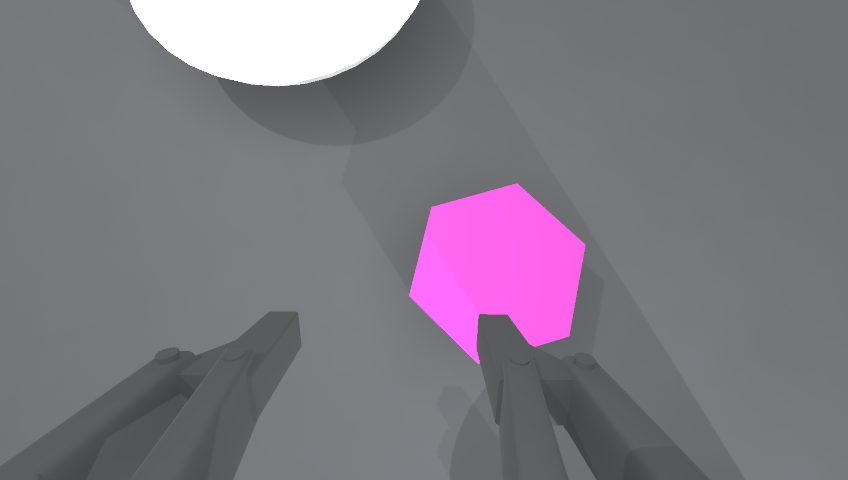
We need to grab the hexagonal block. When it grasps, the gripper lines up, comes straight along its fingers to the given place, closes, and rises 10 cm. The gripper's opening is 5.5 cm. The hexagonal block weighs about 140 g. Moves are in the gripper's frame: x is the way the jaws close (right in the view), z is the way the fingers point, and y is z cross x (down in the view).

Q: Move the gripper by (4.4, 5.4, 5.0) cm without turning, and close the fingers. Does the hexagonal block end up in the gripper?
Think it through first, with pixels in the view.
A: Open fingertips: (433, 372) and (544, 373)
Their height above the table: 1.1 cm
Way in: clear.
Between the pads: nothing. They close 0.4 cm to the side of it.
Answer: No.

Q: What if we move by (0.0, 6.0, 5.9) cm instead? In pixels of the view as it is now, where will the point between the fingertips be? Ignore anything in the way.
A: (401, 371)

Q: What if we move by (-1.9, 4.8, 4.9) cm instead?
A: (360, 362)

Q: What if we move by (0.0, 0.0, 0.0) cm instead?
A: (388, 330)

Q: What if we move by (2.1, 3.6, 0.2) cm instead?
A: (452, 420)
